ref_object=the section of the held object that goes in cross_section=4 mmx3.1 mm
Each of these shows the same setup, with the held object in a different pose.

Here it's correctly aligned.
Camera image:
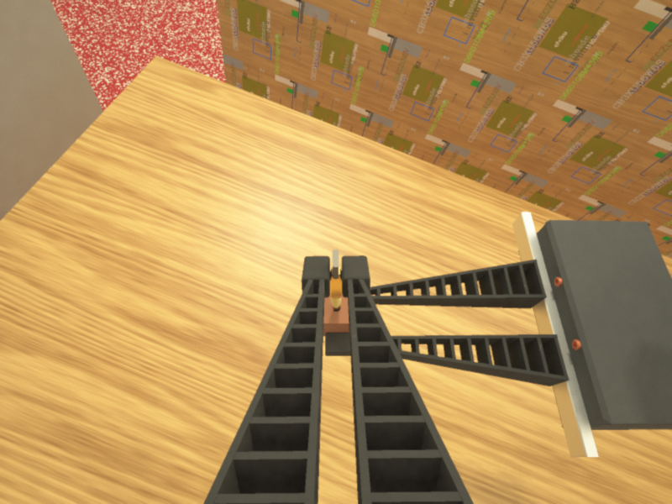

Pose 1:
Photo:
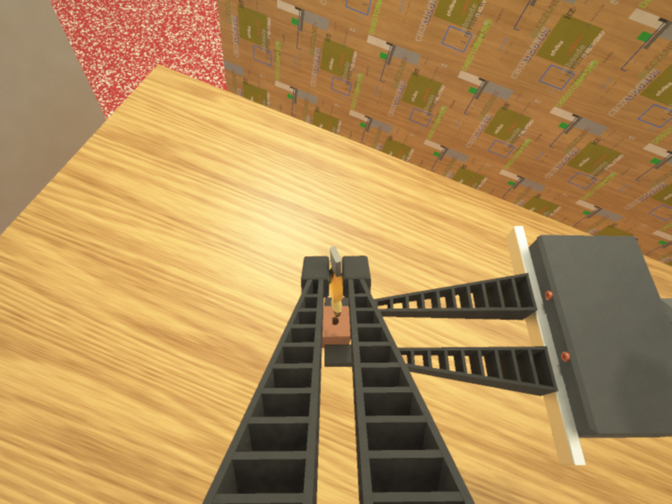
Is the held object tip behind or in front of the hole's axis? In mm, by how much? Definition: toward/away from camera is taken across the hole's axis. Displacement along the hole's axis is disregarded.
in front, 0.1 mm
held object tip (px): (336, 313)
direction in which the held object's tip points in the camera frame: [0.01, 0.54, 0.84]

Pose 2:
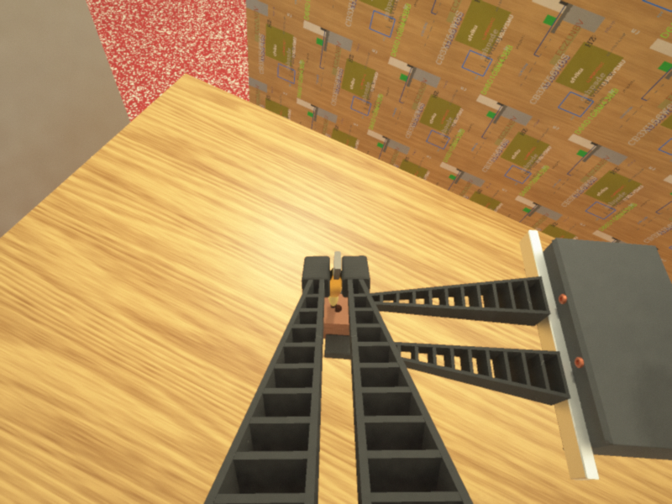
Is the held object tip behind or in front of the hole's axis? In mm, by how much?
behind, 1.3 mm
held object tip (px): (332, 304)
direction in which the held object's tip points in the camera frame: [-0.04, 0.43, 0.90]

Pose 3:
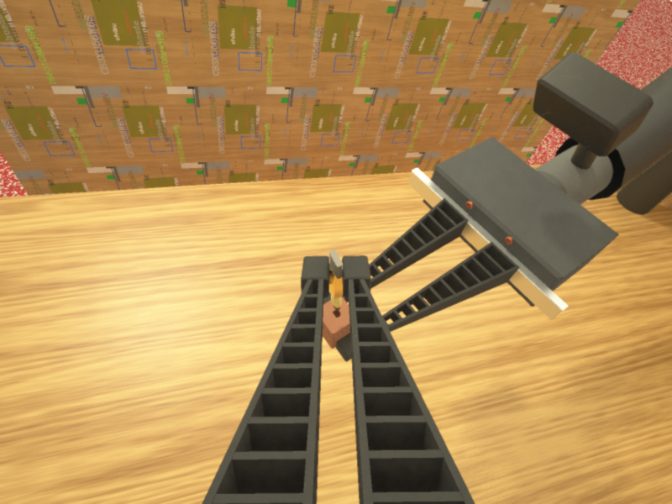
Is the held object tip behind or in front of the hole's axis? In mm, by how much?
in front, 1.5 mm
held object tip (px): (336, 307)
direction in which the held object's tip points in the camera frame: [0.00, 0.47, 0.89]

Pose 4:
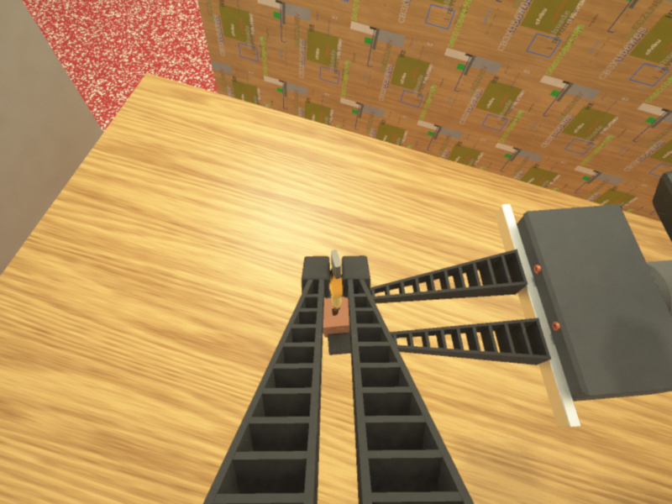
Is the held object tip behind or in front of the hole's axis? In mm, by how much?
in front, 4.6 mm
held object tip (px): (336, 307)
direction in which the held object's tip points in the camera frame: [0.00, 0.47, 0.89]

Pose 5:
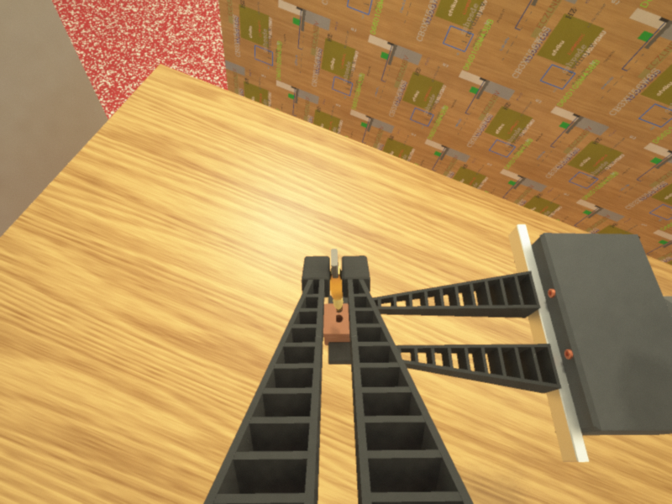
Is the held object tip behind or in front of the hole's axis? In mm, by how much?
behind, 1.0 mm
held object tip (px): (338, 309)
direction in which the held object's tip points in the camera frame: [0.04, 0.49, 0.87]

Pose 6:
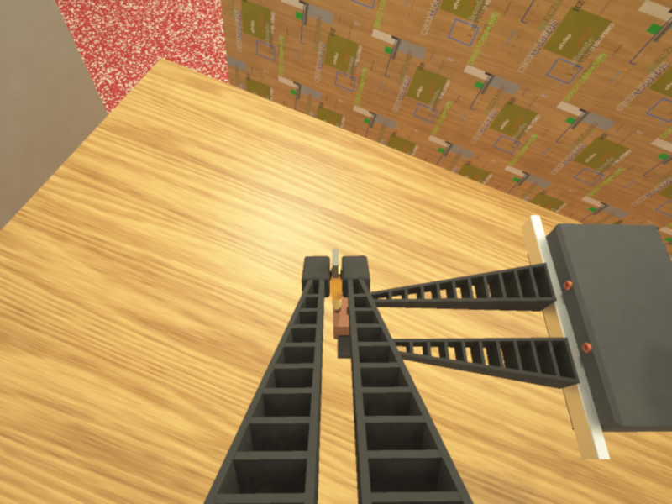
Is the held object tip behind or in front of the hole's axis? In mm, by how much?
in front, 0.6 mm
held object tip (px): (336, 309)
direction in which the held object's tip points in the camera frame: [0.01, 0.49, 0.87]

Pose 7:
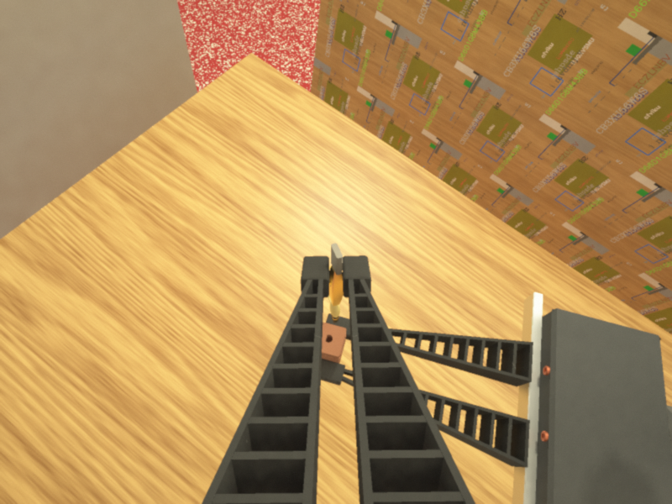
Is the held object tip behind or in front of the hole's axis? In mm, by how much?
behind, 1.2 mm
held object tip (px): (334, 319)
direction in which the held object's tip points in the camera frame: [-0.02, 0.61, 0.79]
